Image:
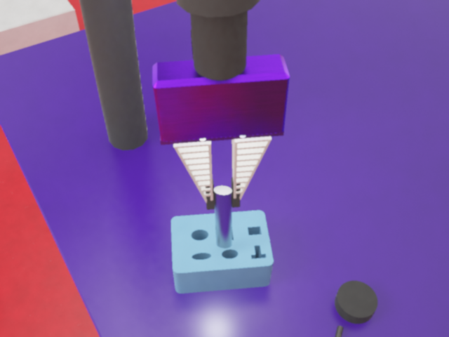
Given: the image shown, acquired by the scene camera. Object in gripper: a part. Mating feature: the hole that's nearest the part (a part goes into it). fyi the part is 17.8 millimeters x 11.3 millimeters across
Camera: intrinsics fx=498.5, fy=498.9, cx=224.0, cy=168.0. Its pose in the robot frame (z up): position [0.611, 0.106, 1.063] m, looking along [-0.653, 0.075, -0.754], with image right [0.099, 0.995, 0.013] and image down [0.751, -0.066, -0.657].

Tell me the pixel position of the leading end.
(224, 244)
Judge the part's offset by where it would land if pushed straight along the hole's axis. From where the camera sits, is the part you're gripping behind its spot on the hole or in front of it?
Behind
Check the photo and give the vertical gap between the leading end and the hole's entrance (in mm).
11
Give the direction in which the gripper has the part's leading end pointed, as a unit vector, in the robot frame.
[0.03, 0.02, -1.00]
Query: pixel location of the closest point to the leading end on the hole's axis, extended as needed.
(230, 248)
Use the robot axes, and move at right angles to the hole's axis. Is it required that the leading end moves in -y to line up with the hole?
No
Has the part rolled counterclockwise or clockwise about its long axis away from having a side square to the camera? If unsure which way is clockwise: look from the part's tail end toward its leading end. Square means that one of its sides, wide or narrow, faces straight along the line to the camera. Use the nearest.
Clockwise
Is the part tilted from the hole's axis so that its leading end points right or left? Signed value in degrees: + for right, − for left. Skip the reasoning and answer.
1.4
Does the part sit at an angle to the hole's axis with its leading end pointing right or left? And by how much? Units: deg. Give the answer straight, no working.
1.4° right
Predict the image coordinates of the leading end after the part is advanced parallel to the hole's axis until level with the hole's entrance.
(223, 249)
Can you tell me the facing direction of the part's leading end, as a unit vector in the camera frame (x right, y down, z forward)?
[0.01, 0.68, 0.73]
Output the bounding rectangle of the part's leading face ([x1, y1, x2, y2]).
[216, 239, 231, 248]
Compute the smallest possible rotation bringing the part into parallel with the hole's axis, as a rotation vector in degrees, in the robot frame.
[-1, 2, 0]
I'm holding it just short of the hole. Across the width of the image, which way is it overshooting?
To the left.
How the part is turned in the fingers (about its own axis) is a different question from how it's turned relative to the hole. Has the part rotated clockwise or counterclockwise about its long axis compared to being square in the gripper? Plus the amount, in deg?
13.4° clockwise
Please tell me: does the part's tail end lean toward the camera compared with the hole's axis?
No
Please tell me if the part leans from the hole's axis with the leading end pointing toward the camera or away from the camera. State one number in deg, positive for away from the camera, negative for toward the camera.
-1.7
